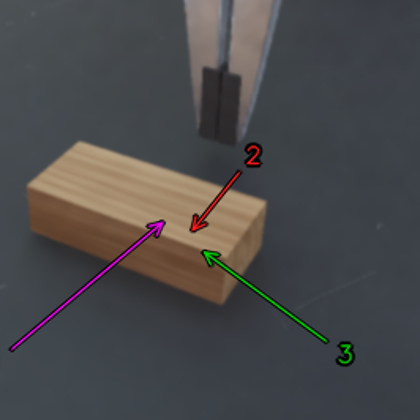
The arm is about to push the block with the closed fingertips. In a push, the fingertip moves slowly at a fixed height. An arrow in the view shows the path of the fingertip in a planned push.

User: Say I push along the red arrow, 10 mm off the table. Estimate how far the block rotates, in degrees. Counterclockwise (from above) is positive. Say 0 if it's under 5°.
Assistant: -24
